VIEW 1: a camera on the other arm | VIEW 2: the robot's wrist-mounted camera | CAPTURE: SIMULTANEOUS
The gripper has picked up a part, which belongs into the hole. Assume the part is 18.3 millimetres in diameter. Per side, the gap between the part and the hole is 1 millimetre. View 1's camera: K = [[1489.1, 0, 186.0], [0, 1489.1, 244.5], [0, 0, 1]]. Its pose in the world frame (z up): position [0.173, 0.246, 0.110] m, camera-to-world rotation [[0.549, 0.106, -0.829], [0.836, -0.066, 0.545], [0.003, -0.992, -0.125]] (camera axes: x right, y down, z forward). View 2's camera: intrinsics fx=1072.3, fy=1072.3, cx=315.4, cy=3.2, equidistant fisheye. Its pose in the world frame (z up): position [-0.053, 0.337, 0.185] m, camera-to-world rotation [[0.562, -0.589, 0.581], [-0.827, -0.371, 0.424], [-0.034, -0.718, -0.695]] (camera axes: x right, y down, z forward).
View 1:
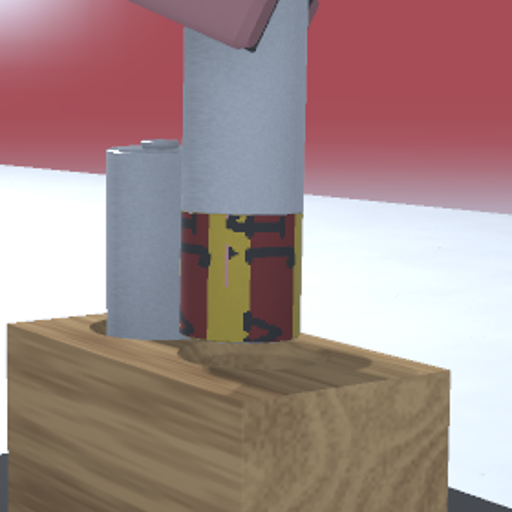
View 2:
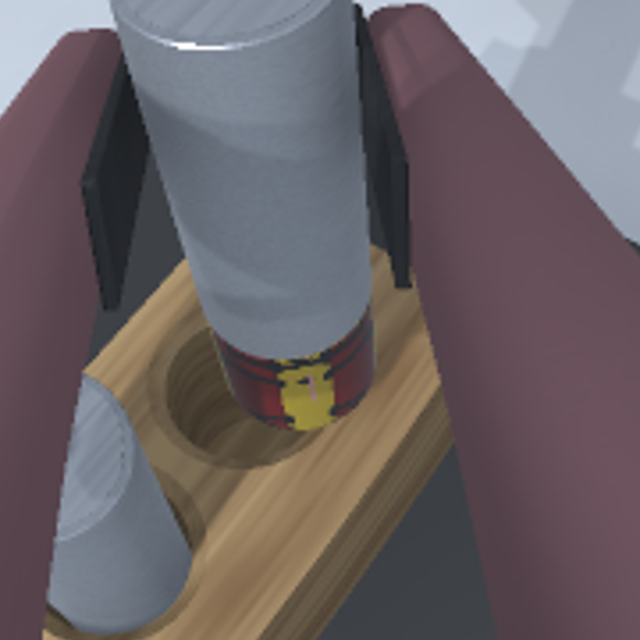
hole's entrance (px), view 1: [254, 353]
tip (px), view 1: [239, 335]
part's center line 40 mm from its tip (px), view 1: [244, 68]
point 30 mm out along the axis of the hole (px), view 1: [255, 161]
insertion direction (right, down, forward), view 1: [0.00, 0.99, 0.12]
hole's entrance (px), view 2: [243, 379]
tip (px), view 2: [300, 362]
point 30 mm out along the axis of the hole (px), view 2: [217, 250]
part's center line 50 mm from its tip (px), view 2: [249, 90]
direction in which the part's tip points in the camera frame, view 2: [0.07, 0.72, 0.69]
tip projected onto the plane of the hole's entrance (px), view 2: [302, 377]
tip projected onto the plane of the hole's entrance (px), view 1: [239, 362]

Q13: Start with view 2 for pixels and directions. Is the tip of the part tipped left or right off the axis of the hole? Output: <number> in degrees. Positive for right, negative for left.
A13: 2

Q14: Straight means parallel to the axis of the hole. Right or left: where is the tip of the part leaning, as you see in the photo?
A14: right

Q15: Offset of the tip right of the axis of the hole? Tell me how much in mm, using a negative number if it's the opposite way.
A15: 7.2

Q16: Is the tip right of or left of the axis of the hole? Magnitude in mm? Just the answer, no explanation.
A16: right, 7.2 mm
